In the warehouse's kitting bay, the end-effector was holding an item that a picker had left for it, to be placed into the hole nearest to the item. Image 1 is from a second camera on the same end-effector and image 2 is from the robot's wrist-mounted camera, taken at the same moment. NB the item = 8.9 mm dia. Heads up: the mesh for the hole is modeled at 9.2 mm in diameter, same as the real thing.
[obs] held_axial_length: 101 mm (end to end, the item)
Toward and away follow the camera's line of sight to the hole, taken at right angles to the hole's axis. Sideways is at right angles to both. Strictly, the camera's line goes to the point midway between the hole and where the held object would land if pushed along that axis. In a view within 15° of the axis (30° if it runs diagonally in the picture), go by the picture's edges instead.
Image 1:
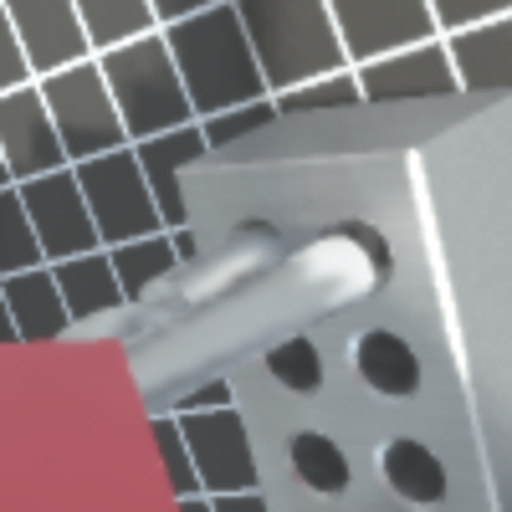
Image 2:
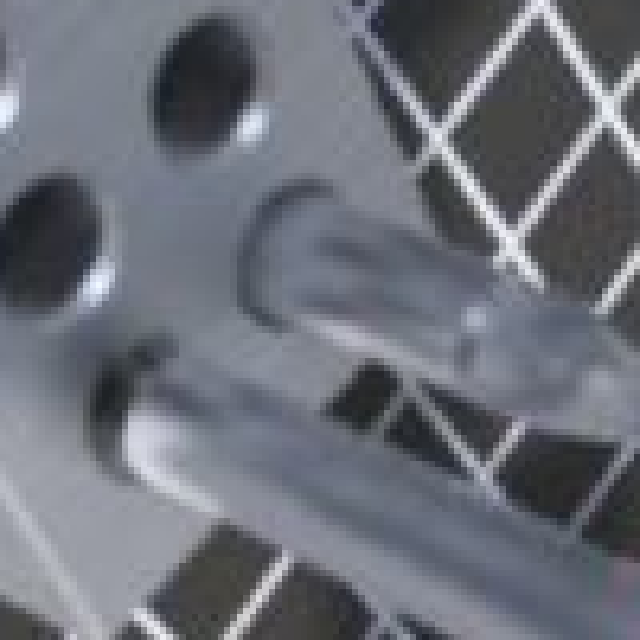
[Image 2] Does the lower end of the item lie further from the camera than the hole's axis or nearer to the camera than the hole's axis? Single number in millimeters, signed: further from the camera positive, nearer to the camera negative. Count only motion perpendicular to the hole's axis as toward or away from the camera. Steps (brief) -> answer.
Image 2: leading end at (166,413), hole at (148,409)
Image 1: leading end at (346,268), hole at (355,254)
Let g be the gap along the axis, d the offset away from image 2's camera, and s the offset downward in image 2
s ≈ -0.3 mm
In image 2 it looks 1.2 mm out along the axis: 0.73 g + 0.68 d = 1.2
In image 1 it looks 0.9 mm across the axis (down is positive): -1.0 d - 0.03 s = 0.9
Solving: g = 2.5 mm, d = -0.9 mm
=> -0.9
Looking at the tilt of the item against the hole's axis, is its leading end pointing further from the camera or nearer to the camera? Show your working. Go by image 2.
Leading end at (166,413)
30 mm back along its center line: (506,583)
If it were straight, that would be at (499,569)
The difference has a component of 12.4 px further from the camera
At about 9.79 px/mm, that's 12.4 / 9.79 = 1.3 mm
Its back end leans asin(1.3 / 30) = 2° that way, so its leading end points nearer to the camera
=> Nearer
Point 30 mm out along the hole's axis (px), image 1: (203,346)
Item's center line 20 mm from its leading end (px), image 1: (245,321)
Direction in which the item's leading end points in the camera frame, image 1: [0.75, -0.33, 0.58]
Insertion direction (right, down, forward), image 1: [0.74, -0.37, 0.57]
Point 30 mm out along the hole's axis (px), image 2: (476,563)
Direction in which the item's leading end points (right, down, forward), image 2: [-0.75, -0.36, 0.56]
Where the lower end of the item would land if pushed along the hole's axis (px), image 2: (141,402)
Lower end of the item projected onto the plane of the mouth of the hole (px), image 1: (358,261)
